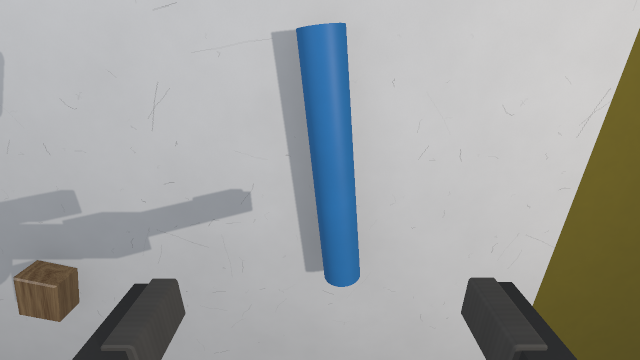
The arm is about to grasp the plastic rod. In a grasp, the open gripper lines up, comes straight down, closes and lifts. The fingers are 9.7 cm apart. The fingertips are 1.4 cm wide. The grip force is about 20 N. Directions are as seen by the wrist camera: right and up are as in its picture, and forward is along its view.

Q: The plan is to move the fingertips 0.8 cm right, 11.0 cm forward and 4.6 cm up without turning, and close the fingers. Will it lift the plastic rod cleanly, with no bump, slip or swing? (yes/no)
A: yes
